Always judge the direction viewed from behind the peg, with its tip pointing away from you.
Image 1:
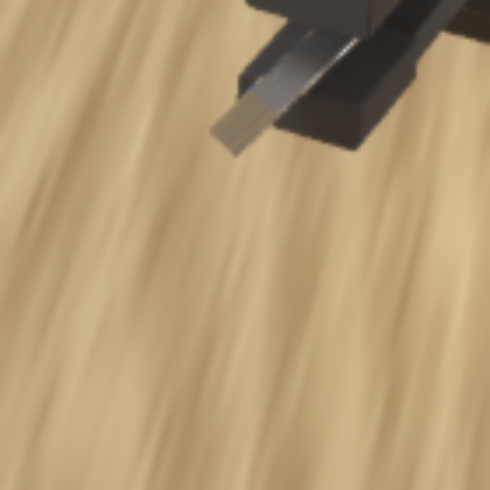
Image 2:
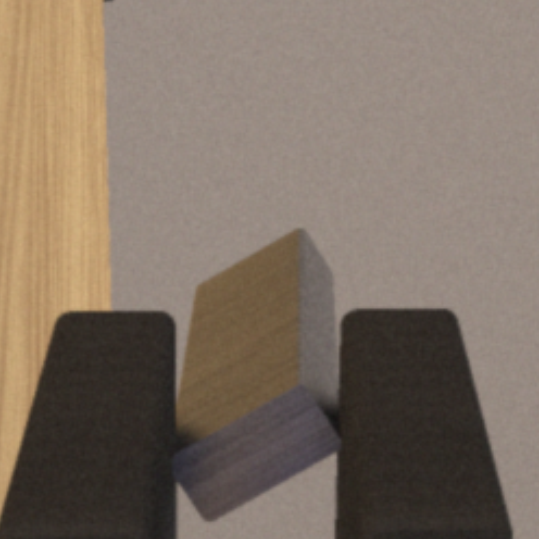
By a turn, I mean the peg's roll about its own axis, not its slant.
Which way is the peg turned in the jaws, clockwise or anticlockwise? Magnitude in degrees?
anticlockwise, 32°
